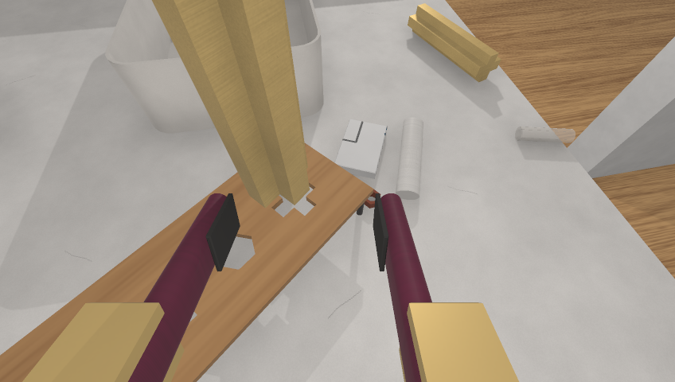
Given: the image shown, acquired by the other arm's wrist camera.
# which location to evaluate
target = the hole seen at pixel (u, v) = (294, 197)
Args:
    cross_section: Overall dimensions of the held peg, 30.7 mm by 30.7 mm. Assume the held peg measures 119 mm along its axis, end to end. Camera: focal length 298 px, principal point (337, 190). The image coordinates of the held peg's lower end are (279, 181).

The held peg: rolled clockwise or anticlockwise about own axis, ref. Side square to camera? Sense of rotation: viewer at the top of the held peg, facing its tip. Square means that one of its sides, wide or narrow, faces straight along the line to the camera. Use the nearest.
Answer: anticlockwise
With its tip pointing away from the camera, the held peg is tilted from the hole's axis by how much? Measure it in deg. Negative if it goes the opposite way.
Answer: 2
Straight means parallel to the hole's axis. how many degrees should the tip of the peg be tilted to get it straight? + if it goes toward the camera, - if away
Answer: +2°
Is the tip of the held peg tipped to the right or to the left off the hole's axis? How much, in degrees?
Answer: 1 deg right
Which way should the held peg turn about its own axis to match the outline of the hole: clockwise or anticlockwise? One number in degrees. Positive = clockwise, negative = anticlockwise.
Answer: 2
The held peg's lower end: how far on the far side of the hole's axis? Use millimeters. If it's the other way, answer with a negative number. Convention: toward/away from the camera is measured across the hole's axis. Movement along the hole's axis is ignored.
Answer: -20.9
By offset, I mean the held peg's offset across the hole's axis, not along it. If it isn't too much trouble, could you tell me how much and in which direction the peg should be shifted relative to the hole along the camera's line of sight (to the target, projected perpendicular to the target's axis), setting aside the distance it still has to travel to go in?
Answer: 20.9 mm away from the camera
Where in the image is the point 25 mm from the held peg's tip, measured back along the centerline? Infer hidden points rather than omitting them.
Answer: (270, 149)
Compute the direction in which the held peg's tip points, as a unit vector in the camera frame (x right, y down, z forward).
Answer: [0.00, 0.51, 0.86]
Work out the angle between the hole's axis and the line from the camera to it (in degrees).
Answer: 33
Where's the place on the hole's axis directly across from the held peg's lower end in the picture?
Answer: (283, 148)
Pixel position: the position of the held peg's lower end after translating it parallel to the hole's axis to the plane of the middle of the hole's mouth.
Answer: (291, 225)
